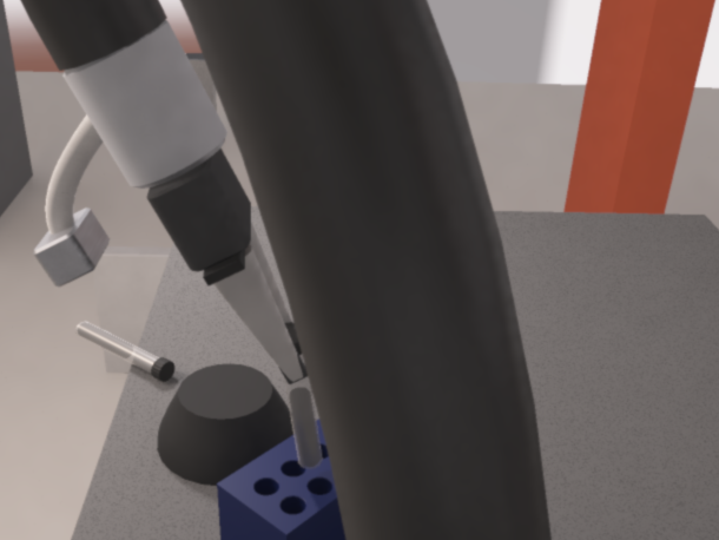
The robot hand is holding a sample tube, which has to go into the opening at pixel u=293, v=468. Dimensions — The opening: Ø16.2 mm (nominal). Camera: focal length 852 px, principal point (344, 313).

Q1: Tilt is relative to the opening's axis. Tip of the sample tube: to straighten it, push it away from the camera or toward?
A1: Toward
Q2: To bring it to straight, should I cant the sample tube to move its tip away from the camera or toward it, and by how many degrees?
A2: Tip toward the camera, 9.5°
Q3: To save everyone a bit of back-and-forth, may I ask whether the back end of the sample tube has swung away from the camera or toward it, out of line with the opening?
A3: Toward
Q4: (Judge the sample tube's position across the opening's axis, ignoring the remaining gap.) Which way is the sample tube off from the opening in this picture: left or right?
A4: right
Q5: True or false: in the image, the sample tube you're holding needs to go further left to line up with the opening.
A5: True
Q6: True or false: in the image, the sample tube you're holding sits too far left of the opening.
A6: False
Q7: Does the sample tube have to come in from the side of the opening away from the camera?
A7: No
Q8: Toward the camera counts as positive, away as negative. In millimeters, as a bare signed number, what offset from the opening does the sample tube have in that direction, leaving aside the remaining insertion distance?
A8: 6.5
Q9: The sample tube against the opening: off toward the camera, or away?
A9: toward the camera
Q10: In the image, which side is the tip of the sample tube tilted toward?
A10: Right
